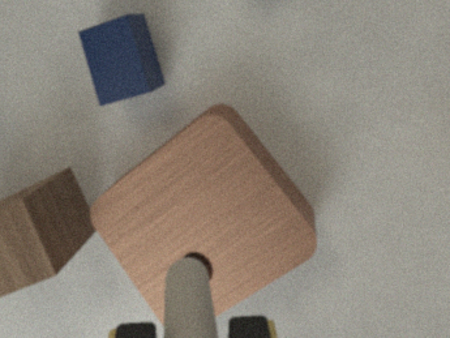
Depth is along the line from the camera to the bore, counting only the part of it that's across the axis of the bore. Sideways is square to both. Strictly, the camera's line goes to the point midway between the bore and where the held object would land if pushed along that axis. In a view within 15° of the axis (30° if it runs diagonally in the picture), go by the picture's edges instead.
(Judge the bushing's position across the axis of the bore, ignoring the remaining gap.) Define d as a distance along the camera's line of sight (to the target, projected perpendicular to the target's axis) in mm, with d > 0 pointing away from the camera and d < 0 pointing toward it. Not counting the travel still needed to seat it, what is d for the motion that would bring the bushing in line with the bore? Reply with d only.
19

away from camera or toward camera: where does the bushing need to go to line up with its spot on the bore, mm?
away from camera, 19 mm

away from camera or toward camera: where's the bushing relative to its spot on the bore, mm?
toward camera, 19 mm

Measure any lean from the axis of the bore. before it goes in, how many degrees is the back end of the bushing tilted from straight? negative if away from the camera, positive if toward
+13°

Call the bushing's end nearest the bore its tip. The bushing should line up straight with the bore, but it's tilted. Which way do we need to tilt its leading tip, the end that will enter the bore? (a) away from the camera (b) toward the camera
b

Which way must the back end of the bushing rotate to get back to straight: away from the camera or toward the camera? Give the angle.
Away from the camera, 13°

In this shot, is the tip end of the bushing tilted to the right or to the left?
It's tilted to the left.

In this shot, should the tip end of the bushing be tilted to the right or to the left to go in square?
It should be tilted to the right.

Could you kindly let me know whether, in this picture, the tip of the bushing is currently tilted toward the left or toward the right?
The tip is tilted toward the left.
